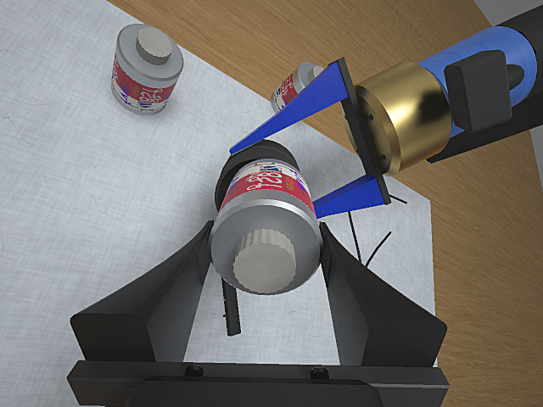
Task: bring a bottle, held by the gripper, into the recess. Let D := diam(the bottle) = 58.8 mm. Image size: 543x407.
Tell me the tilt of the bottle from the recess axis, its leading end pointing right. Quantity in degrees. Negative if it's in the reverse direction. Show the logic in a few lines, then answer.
Leading end at (268,196)
50 mm back along its center line: (266,231)
If it were straight, that would be at (268,228)
The difference has a component of 1.2 px left
At about 1.75 px/mm, that's 1.2 / 1.75 = 0.7 mm
Its tail end leans asin(0.7 / 50) = 1° that way, so its leading end points right
Answer: 1
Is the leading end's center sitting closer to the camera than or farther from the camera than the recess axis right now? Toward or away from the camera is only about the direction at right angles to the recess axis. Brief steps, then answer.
Leading end at (268,196), recess at (259,199)
Gap along the axis ≈ 8.5 mm
Pushed straight in, it lands at (268,192)
Its miss has a component of 7.6 px closer to the camera
Scale that way ≈ 1.21 px/mm
Offset = 7.6 / 1.21 = 6.3 mm
Answer: closer
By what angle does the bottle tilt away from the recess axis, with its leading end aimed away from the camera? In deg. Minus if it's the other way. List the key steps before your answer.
If it were straight, the bottle would be seen about 21° from end-on
It's seen about 24° from end-on
Its tail end leans 24 - 21 = 3° farther from the camera, so its leading end points closer to the camera
Answer: -3
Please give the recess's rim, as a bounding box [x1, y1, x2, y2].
[218, 159, 300, 235]
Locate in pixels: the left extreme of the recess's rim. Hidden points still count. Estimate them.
(218,197)
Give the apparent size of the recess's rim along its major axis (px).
83
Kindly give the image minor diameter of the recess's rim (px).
76
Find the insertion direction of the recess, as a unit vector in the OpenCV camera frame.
[0.00, -0.39, 0.92]
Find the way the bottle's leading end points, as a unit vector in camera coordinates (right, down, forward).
[0.01, -0.43, 0.90]
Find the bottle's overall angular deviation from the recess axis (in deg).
3
